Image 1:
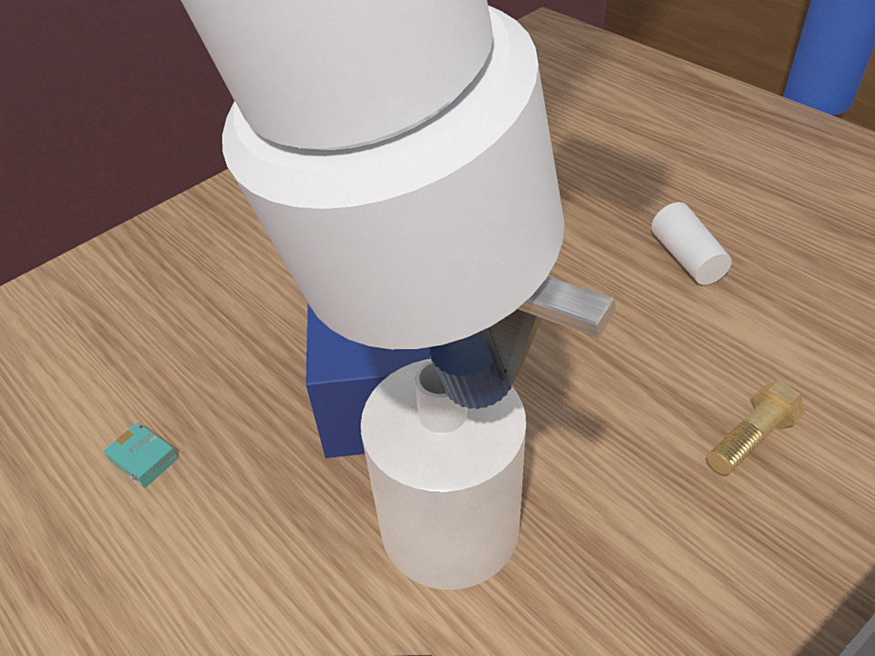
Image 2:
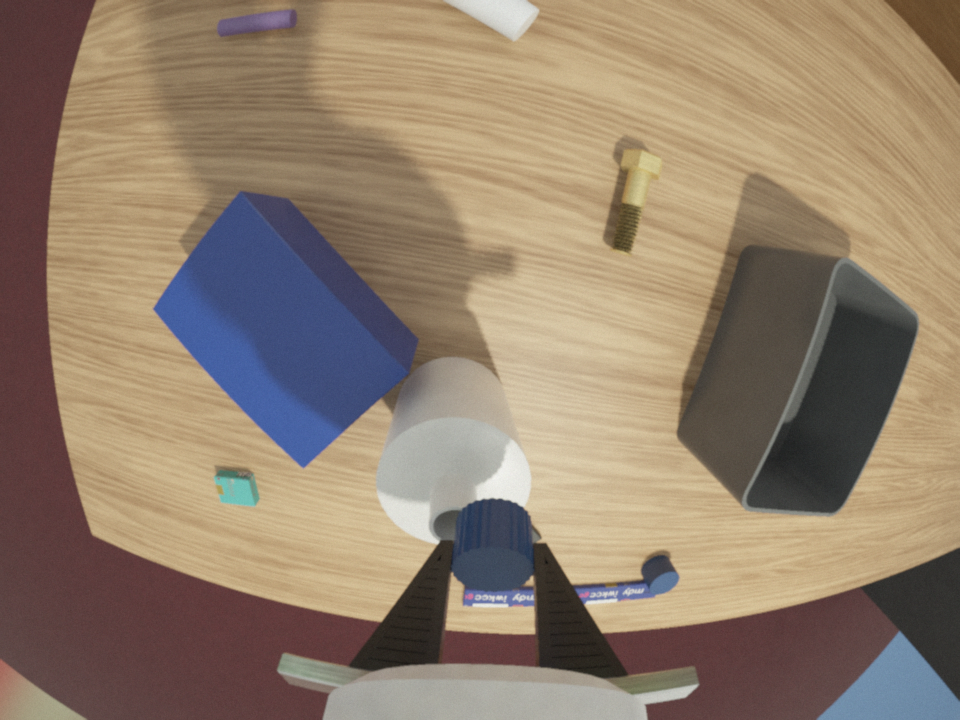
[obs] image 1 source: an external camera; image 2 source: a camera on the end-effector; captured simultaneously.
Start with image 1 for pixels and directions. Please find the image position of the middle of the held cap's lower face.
(478, 377)
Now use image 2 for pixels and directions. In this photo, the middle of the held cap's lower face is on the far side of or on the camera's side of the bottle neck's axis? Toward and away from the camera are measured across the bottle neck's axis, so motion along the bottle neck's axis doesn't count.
camera's side
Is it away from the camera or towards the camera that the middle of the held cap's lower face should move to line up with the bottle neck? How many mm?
away, 3.4 mm
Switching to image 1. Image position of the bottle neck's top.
(440, 377)
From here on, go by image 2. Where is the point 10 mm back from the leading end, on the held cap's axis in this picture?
(493, 547)
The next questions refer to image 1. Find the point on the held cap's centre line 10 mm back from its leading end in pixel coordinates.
(472, 360)
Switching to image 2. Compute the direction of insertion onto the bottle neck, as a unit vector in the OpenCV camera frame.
[-0.06, -0.29, 0.95]
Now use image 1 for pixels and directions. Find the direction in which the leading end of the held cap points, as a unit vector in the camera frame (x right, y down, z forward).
[0.24, 0.60, 0.76]
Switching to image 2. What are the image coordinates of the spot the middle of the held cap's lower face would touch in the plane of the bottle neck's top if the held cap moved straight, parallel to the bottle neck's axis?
(493, 515)
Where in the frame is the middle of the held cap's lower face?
(494, 523)
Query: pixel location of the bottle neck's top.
(454, 526)
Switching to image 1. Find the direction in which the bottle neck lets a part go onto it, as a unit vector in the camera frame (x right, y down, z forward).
[0.04, 0.69, 0.73]
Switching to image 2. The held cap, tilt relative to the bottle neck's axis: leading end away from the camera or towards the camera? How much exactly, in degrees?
towards, 10 deg
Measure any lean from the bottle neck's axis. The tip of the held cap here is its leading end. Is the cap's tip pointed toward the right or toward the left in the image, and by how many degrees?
Toward the right, 7°
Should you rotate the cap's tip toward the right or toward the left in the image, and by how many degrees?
Toward the left, 7°
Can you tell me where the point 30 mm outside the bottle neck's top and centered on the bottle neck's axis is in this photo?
(456, 593)
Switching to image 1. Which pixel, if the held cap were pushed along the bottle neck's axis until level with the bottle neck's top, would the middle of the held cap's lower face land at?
(478, 385)
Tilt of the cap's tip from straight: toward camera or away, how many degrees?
Away, 5°
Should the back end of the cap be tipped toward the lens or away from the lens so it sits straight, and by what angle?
Away from the lens, 5°
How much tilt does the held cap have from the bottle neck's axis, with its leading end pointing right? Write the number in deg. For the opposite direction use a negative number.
11
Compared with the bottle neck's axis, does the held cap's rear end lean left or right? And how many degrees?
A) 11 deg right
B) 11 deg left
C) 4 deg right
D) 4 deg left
B
